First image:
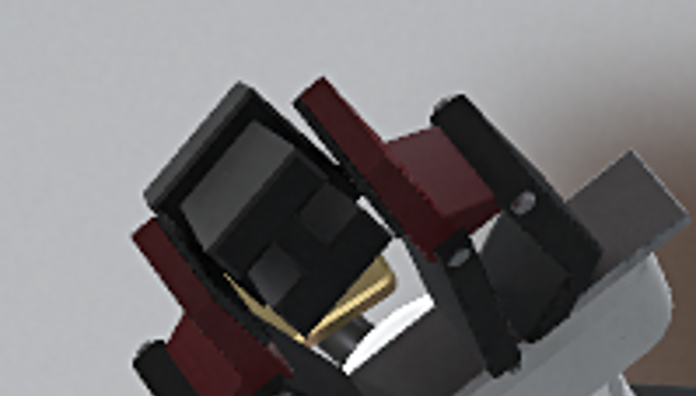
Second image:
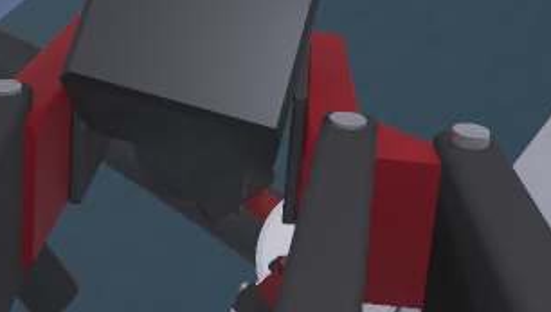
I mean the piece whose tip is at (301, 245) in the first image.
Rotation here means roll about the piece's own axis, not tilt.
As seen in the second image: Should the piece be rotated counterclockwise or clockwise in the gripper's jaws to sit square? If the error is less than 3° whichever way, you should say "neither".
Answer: counterclockwise
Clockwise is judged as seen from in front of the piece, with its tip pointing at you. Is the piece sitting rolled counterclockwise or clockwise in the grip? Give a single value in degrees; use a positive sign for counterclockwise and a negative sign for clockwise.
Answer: 10
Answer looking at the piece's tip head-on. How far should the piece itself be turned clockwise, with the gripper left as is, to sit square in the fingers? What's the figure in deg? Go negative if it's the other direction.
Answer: 10
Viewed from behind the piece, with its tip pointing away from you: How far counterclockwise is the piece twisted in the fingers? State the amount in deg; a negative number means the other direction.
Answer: -10
